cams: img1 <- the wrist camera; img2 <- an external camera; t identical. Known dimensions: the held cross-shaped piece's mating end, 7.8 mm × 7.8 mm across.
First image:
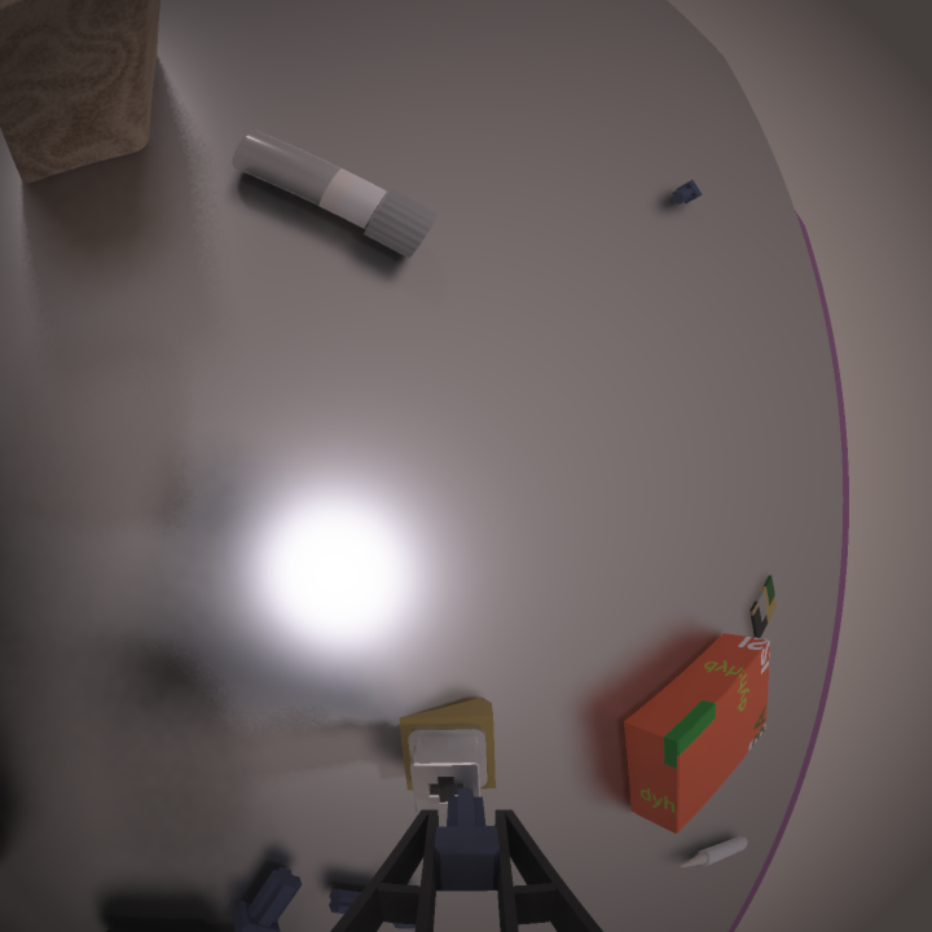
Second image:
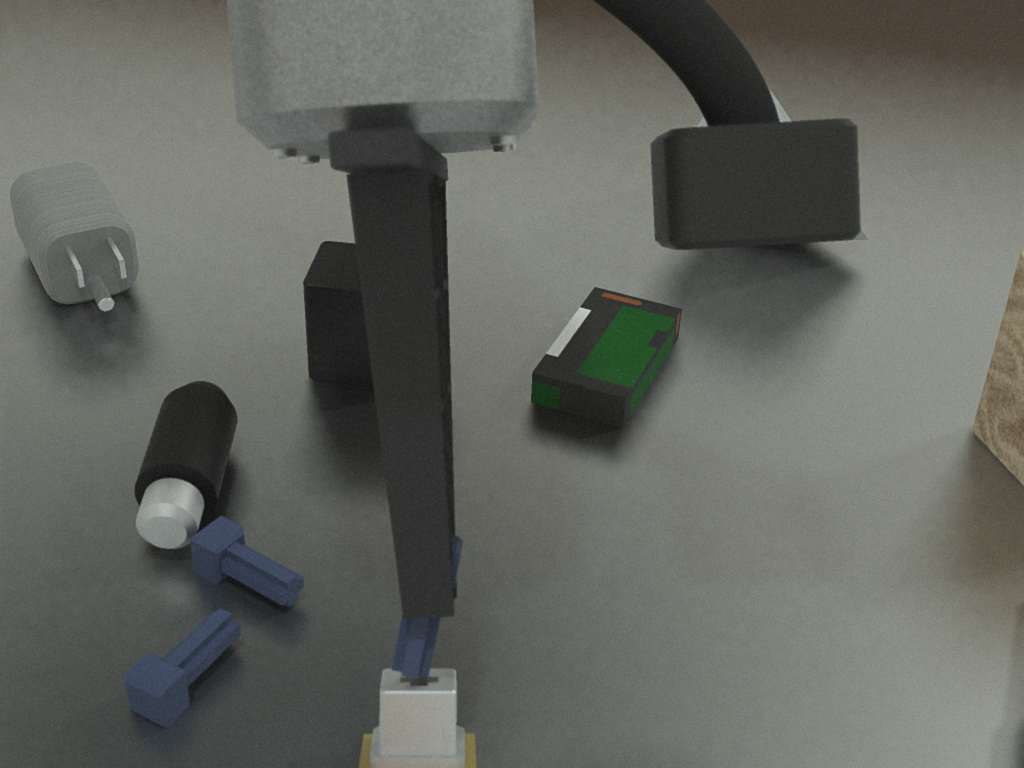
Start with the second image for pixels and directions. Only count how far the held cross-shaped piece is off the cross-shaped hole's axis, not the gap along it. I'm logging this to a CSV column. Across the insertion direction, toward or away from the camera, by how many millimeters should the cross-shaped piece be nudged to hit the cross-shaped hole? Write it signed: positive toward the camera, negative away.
-4.4
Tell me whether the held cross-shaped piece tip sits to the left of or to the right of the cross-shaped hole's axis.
Left
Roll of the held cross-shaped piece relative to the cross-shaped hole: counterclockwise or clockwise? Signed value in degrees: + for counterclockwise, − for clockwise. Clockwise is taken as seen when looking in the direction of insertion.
-2.7
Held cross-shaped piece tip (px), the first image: (465, 802)
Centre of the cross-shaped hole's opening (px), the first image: (446, 790)
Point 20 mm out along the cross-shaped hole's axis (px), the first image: (442, 844)
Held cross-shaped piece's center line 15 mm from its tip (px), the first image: (466, 834)
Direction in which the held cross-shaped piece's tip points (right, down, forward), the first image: [-0.01, 0.25, 0.97]
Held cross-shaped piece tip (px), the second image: (410, 671)
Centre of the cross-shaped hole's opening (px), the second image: (418, 679)
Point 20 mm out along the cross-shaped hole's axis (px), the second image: (419, 587)
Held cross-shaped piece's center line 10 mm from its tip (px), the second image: (419, 625)
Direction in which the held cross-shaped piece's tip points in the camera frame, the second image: [-0.20, 0.97, 0.13]
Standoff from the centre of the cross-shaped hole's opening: 0.33 cm
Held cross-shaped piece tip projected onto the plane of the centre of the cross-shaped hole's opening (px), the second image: (410, 686)
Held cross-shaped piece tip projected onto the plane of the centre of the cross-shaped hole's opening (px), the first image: (465, 794)
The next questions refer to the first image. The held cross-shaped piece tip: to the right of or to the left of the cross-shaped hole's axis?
Right
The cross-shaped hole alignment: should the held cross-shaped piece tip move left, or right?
Left
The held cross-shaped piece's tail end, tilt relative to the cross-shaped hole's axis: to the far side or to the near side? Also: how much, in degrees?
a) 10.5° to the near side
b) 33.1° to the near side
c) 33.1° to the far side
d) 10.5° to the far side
a
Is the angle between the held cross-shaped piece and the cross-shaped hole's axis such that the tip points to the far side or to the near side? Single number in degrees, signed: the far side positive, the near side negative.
+10.5
